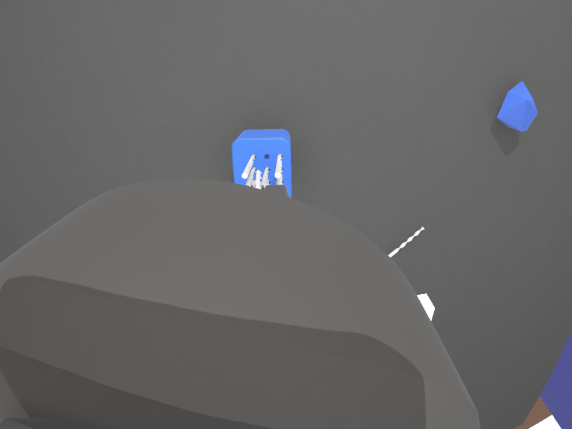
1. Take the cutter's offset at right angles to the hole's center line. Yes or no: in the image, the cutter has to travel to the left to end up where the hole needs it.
No
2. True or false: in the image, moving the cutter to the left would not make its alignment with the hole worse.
False
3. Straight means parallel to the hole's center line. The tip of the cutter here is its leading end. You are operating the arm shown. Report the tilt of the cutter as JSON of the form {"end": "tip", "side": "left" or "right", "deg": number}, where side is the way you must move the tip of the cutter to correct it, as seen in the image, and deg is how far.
{"end": "tip", "side": "right", "deg": 4}
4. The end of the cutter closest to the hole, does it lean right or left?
It leans left.
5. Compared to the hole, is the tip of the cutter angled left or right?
Left.
